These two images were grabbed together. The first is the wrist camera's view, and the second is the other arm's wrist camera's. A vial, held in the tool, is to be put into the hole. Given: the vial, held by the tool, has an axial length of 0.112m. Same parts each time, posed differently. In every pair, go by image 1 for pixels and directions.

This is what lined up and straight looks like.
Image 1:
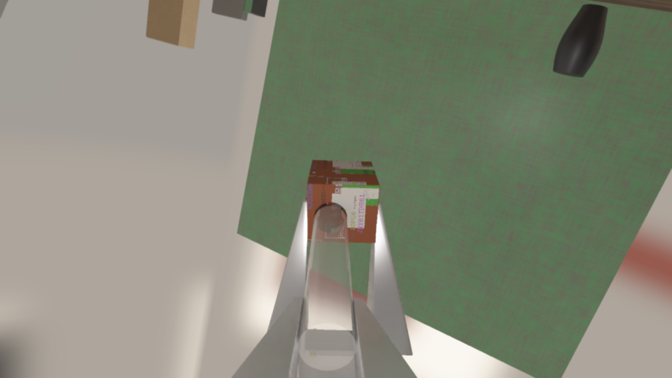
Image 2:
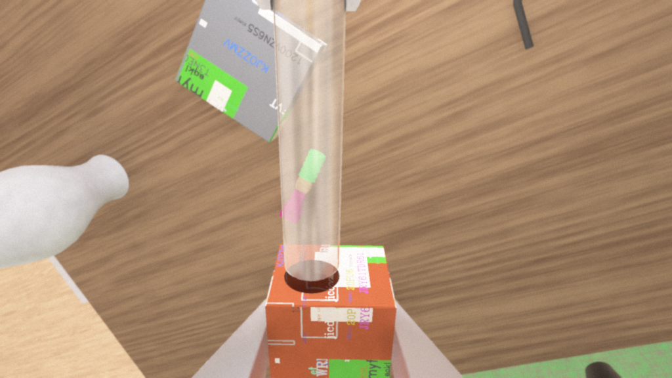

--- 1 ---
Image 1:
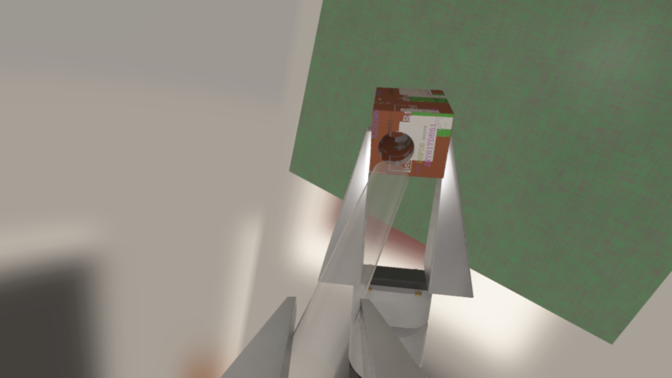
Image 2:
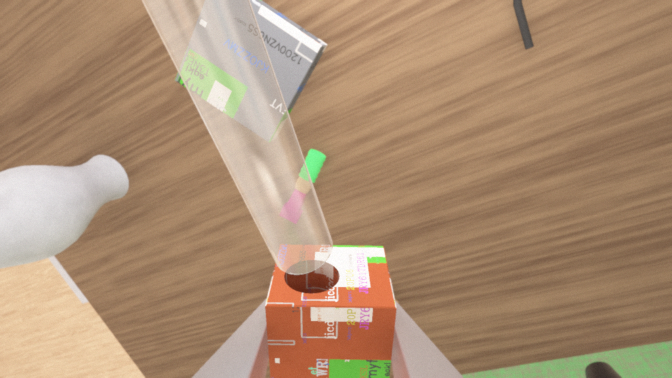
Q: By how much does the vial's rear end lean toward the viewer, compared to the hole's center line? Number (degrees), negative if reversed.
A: -15

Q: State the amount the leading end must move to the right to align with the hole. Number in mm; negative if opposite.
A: +2.8

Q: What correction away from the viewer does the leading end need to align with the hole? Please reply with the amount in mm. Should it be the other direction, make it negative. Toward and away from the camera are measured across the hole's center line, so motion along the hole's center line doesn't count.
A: -8.8

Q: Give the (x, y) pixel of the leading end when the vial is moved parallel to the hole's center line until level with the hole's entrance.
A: (391, 162)

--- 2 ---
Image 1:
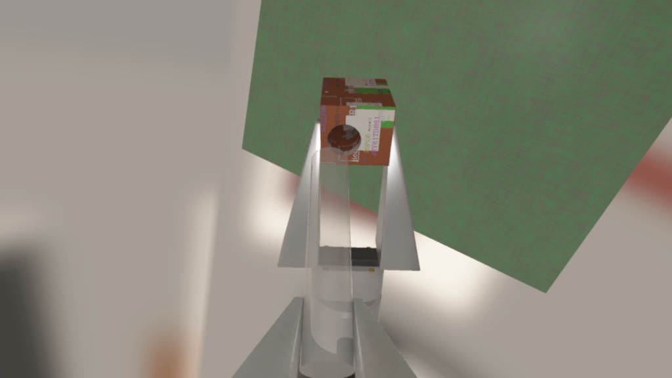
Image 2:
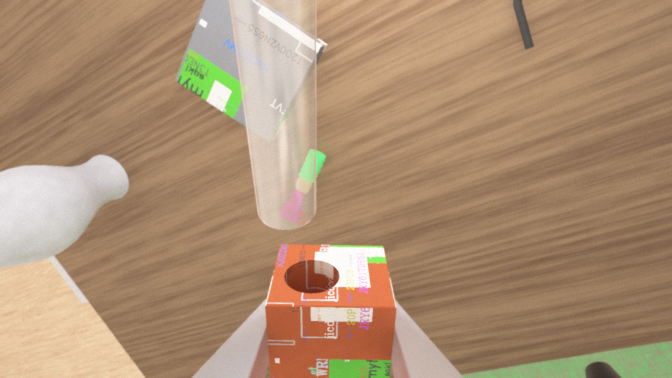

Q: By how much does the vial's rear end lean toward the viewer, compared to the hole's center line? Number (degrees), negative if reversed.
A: -16

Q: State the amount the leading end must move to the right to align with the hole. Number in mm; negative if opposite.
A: +8.4

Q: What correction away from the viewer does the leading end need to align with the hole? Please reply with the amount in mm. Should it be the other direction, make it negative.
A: +0.5

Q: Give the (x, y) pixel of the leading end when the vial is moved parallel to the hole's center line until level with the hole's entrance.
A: (330, 139)

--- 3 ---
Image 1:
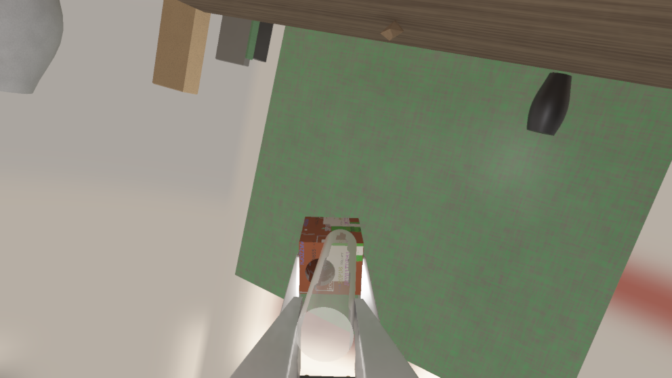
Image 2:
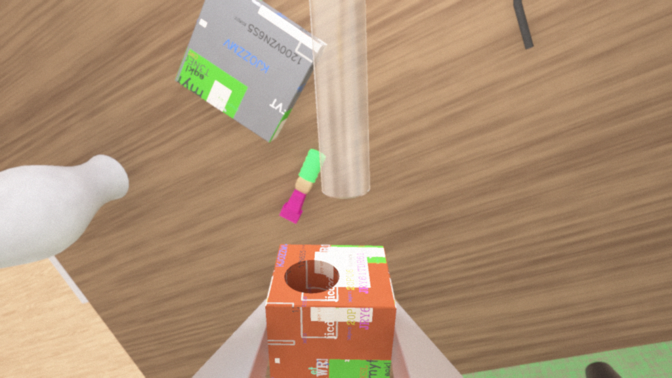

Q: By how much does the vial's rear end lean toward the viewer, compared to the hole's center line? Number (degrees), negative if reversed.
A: +5

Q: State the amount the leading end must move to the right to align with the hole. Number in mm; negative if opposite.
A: -13.0

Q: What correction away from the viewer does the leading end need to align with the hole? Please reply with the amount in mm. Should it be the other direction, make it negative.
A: +29.3

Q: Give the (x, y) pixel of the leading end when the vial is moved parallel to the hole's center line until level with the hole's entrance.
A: (340, 232)
